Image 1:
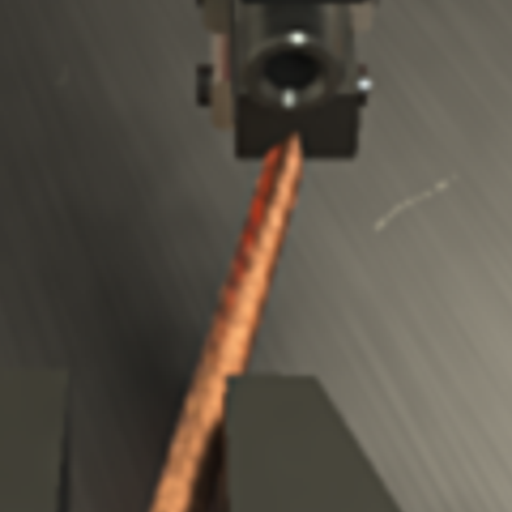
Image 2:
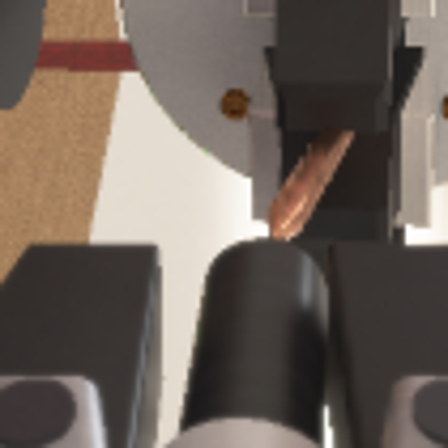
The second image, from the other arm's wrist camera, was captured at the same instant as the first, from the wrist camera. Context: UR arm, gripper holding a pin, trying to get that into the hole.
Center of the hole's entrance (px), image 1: [292, 77]
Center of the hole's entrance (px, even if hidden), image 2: [264, 287]
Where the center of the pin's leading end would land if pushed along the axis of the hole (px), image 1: [289, 75]
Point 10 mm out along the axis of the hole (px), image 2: [271, 213]

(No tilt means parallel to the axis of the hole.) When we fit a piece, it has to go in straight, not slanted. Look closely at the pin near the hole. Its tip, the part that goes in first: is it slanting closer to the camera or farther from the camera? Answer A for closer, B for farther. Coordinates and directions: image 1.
B
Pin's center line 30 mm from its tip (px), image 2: [331, 144]

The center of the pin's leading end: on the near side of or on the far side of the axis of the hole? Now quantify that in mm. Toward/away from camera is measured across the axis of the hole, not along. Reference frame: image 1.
Near side, 0.3 mm
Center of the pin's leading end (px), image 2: [272, 238]
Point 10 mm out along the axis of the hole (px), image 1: [300, 163]
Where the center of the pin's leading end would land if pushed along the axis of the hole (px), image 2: [268, 291]
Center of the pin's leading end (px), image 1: [293, 133]
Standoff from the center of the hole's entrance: 6.9 mm

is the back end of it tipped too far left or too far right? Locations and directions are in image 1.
left

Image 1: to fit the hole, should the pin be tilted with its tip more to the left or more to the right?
left

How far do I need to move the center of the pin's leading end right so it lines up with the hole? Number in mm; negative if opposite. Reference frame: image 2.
-0.3

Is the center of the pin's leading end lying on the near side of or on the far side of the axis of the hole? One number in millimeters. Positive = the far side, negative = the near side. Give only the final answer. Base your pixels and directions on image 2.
0.3
